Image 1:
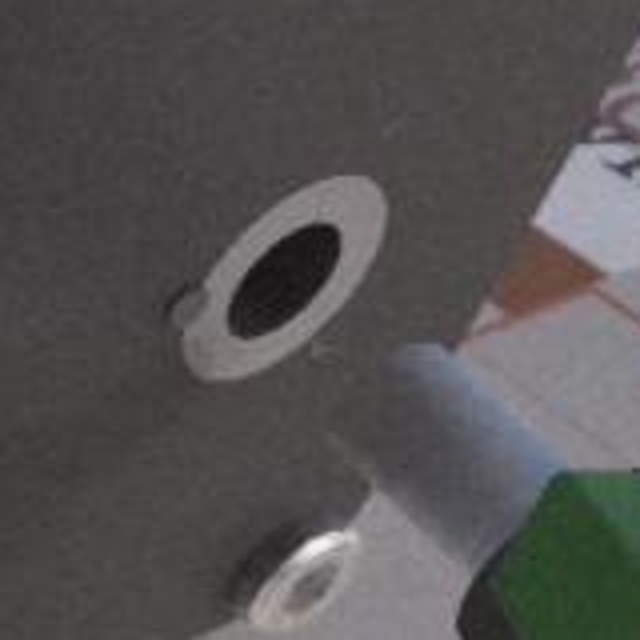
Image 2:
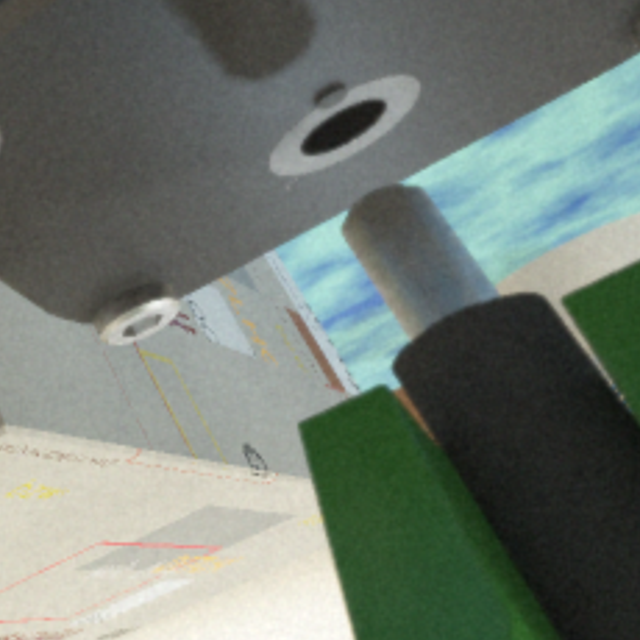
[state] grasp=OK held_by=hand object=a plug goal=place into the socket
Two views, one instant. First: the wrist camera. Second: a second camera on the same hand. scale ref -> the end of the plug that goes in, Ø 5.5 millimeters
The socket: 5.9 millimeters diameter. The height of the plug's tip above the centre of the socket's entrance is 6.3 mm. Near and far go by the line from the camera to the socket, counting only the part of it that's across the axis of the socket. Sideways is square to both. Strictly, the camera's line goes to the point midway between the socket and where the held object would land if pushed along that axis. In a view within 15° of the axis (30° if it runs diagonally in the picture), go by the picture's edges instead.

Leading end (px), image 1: [373, 386]
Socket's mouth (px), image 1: [283, 281]
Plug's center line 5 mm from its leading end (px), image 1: [457, 462]
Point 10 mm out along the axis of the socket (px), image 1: [467, 419]
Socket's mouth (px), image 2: [342, 127]
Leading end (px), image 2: [376, 203]
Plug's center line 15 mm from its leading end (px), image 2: [504, 391]
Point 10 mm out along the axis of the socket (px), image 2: [422, 244]
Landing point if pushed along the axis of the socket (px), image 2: [327, 131]
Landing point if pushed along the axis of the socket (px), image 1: [263, 301]

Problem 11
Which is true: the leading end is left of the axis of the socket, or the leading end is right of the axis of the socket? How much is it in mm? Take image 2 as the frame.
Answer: 0.9 mm left

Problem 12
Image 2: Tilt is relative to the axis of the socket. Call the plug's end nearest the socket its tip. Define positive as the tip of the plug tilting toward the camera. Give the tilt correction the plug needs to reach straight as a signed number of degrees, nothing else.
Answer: 7

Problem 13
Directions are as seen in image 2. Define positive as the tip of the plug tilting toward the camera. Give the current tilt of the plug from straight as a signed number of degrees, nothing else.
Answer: -7
